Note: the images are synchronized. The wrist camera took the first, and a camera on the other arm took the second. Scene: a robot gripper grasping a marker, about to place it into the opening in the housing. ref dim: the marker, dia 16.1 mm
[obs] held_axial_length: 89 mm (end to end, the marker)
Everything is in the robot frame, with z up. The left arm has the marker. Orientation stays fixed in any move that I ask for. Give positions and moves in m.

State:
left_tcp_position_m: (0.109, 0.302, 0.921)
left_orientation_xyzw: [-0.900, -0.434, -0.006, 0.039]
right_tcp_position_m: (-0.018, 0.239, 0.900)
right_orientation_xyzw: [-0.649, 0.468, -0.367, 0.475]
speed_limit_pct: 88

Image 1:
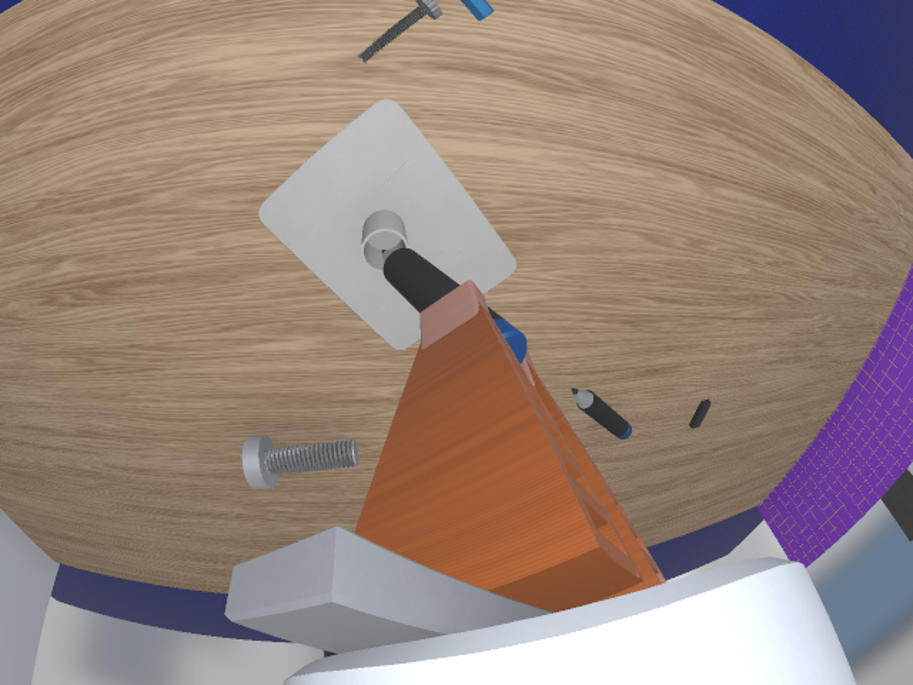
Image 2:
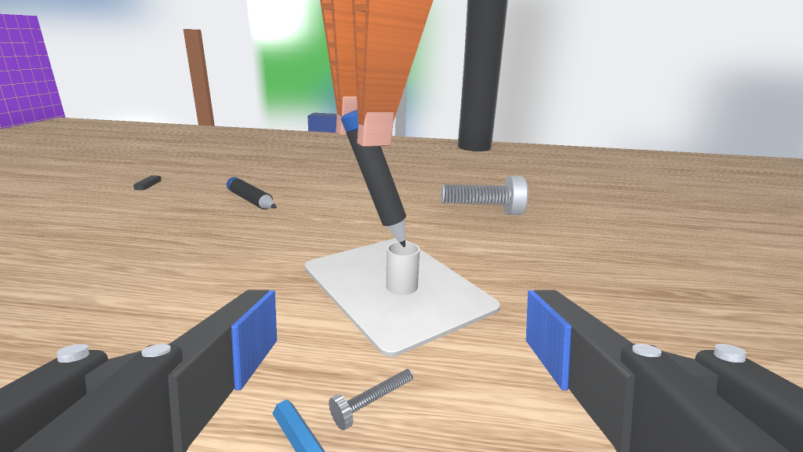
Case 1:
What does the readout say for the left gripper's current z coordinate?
0.921

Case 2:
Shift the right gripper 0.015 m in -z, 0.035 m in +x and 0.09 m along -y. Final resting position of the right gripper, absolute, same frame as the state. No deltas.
(0.017, 0.149, 0.885)

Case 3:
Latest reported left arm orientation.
[-0.900, -0.434, -0.006, 0.039]
